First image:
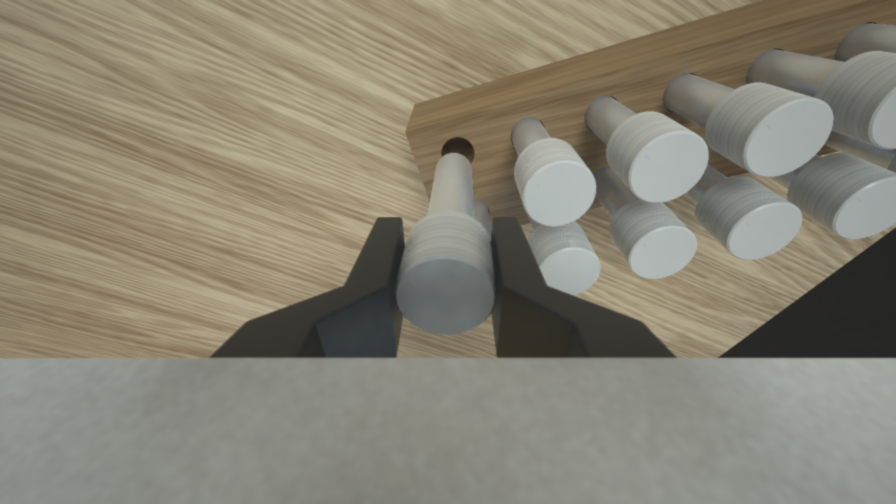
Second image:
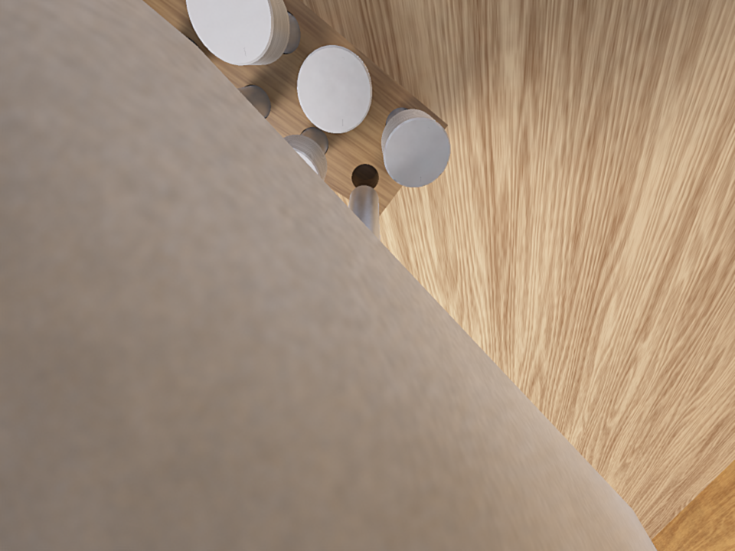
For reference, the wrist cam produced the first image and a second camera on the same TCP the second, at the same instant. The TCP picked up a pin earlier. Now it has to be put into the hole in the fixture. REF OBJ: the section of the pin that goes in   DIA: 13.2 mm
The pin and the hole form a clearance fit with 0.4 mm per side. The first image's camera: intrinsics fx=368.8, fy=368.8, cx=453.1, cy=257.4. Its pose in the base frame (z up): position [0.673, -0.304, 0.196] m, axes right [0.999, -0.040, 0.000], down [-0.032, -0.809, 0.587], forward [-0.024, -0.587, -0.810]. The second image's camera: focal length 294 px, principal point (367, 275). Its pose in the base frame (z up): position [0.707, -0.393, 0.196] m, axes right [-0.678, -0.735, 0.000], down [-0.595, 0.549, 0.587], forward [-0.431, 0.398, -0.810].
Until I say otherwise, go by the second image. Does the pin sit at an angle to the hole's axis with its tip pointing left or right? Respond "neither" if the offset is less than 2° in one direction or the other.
neither

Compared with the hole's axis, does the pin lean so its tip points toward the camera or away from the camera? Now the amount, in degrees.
toward, 2.6°

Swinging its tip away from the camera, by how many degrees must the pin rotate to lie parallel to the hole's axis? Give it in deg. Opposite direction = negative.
2.6

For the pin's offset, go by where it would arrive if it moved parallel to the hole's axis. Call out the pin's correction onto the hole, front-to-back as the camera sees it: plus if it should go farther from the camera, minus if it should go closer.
-2.6 mm

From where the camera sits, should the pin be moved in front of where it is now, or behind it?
in front

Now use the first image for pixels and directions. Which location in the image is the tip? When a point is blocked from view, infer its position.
(453, 169)

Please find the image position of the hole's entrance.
(457, 153)

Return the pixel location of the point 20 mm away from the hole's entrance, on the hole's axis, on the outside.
(458, 173)

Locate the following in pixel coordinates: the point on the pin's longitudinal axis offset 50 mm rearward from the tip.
(449, 239)

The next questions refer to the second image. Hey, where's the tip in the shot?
(364, 198)

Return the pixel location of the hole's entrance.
(365, 178)

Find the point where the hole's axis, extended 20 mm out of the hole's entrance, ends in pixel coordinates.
(364, 191)

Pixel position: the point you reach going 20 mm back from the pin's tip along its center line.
(363, 219)

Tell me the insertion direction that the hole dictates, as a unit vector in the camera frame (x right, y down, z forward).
[0.00, -0.59, 0.81]

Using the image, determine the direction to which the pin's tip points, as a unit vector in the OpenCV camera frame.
[0.01, -0.62, 0.78]

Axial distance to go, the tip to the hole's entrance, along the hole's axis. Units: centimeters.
2.15 cm

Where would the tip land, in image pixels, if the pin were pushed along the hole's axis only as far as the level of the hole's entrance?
(364, 182)

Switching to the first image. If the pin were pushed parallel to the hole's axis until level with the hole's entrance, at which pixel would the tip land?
(453, 149)

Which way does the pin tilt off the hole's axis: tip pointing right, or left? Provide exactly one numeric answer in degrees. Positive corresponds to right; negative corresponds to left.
1.3
